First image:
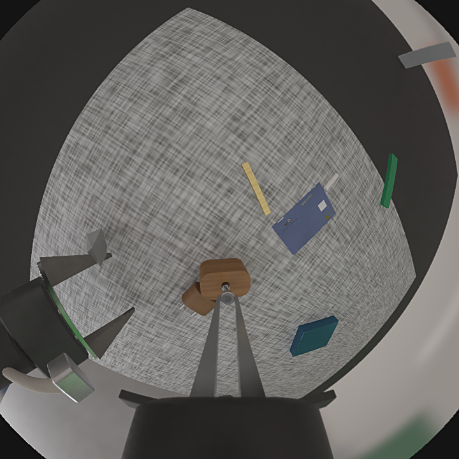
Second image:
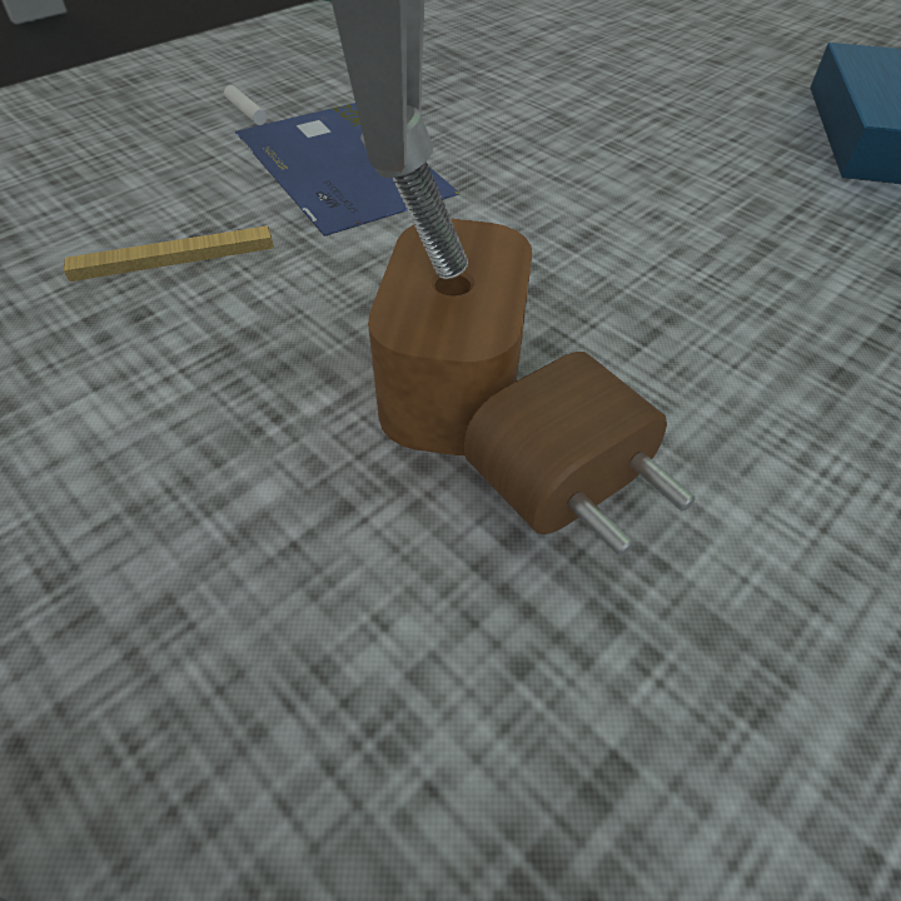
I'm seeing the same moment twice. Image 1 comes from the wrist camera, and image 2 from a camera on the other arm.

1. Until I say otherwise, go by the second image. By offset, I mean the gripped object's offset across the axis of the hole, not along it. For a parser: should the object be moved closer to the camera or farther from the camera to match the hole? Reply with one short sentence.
It should be moved farther from the camera.
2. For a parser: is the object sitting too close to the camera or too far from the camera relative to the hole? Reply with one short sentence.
It is too close to the camera.
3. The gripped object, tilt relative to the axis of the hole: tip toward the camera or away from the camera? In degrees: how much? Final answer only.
Away, 3°
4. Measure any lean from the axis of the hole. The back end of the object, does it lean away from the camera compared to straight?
No
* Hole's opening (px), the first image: (225, 285)
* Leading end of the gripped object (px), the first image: (225, 288)
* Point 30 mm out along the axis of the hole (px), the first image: (231, 303)
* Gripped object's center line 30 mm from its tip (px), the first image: (227, 296)
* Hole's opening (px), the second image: (453, 282)
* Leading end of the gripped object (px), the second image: (452, 268)
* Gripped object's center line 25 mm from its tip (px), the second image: (411, 173)
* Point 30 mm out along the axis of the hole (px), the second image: (454, 160)
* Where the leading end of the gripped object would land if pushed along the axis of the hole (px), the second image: (452, 284)
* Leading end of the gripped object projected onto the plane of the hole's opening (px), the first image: (224, 285)
